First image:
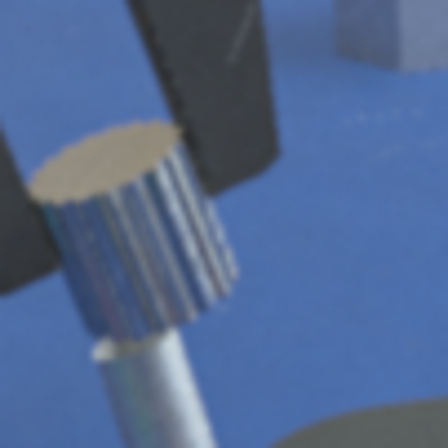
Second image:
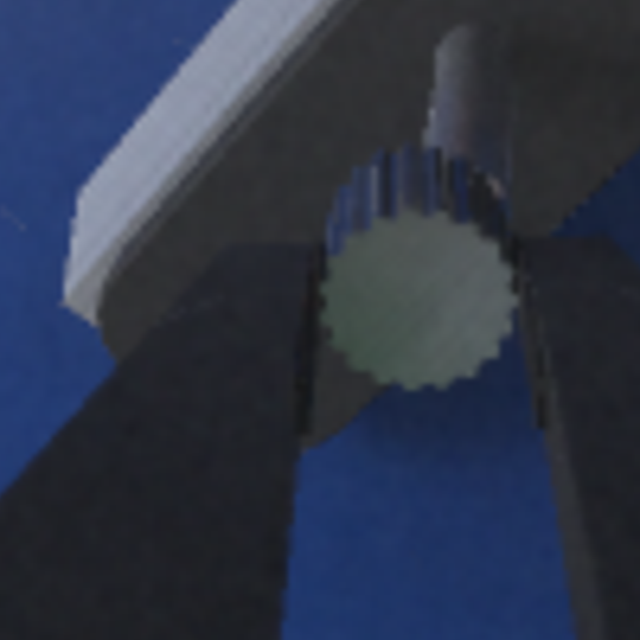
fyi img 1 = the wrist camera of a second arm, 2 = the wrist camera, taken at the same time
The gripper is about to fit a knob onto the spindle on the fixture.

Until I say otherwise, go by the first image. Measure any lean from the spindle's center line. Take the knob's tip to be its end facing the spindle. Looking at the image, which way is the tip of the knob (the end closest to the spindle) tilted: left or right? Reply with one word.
right
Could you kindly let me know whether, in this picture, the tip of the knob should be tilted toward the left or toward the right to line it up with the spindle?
The tip should be tilted toward the left.
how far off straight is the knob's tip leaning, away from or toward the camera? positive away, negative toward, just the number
+10°
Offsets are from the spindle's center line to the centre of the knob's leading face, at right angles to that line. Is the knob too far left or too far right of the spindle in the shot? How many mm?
Right, 3.9 mm
